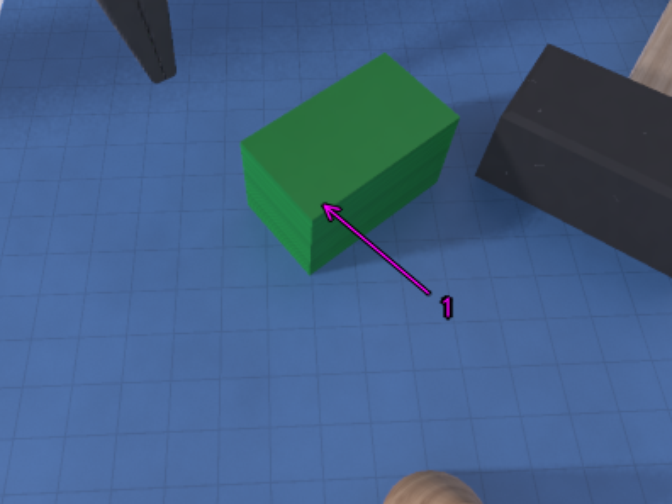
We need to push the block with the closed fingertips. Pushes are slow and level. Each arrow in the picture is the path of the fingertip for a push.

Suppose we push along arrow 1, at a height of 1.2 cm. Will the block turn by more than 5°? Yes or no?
Yes
